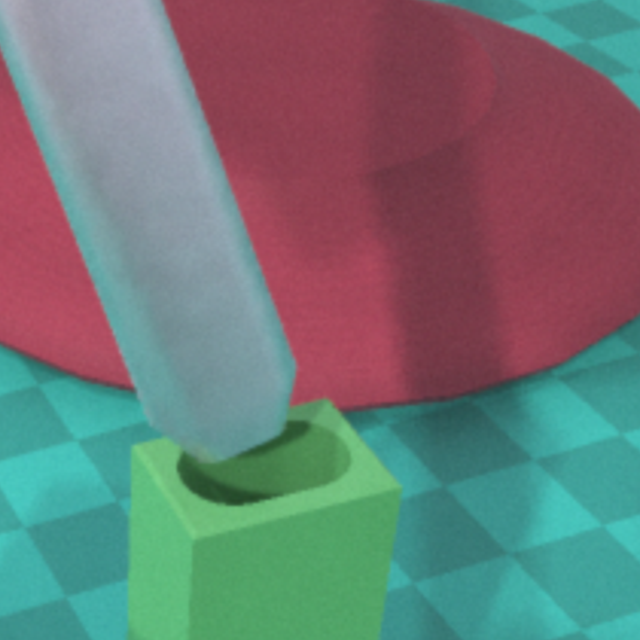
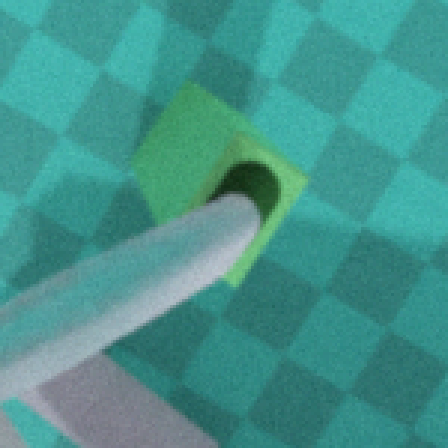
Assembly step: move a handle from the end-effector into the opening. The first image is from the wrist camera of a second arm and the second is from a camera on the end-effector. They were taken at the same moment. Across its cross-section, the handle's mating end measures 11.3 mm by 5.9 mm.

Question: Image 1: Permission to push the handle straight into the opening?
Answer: No. Swing the handle's rear end 22.6° right and 14.2° toward the camera, pivoting on its leading end. Turn it 2.3° counterclockwise, as seen from its rear end. Shift the handle 1.8 mm right and 1.4 mm away from the camera. Then push it straight in.
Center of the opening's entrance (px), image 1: [263, 461]
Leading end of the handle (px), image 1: [240, 441]
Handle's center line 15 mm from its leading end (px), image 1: [169, 257]
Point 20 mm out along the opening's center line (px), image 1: [283, 239]
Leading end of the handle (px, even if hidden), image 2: [233, 231]
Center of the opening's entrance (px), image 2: [237, 209]
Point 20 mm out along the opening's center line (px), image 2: [264, 246]
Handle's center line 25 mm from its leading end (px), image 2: [158, 270]
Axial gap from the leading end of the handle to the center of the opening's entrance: 2.9 mm
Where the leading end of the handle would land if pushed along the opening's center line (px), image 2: [229, 226]
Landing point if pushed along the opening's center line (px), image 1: [238, 471]

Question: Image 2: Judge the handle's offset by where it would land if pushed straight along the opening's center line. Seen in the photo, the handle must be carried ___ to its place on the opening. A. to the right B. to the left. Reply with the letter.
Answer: A

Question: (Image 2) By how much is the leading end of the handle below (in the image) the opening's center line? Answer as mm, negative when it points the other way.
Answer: 2.0

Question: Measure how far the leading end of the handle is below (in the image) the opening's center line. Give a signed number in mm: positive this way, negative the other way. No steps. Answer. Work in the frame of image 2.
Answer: 2.0
